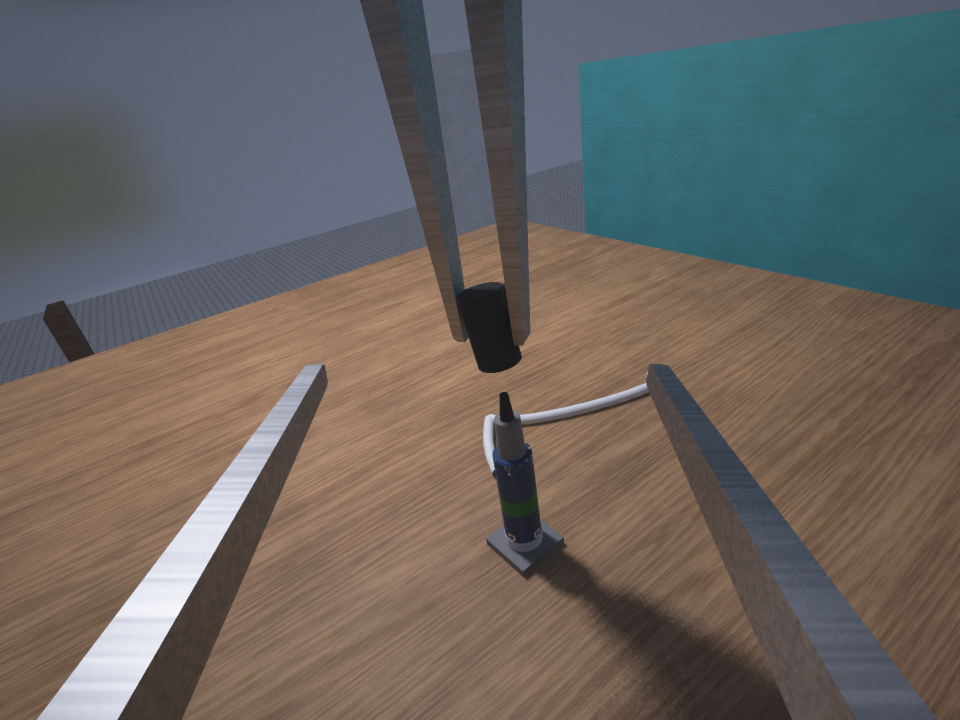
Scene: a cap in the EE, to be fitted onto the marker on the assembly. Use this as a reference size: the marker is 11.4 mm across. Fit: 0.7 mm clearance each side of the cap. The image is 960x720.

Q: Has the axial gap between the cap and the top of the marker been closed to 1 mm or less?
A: no
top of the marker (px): x=503, y=394
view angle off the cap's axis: 66°
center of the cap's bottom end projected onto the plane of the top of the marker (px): x=504, y=392
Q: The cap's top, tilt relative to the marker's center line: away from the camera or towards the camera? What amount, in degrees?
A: away, 5°
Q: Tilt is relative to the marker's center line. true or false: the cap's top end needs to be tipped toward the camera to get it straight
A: true
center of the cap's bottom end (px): x=500, y=362
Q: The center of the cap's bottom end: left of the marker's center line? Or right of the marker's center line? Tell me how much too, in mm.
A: right, 0.4 mm
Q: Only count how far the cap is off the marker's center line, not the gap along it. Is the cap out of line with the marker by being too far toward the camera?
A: No
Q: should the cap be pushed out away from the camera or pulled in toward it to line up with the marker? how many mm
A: pulled in toward the camera, 1.5 mm
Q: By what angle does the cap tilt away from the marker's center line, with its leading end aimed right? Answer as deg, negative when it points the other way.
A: 8
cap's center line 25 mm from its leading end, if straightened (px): x=491, y=299
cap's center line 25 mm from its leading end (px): x=481, y=299
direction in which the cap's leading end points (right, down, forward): [0.27, 0.88, 0.39]
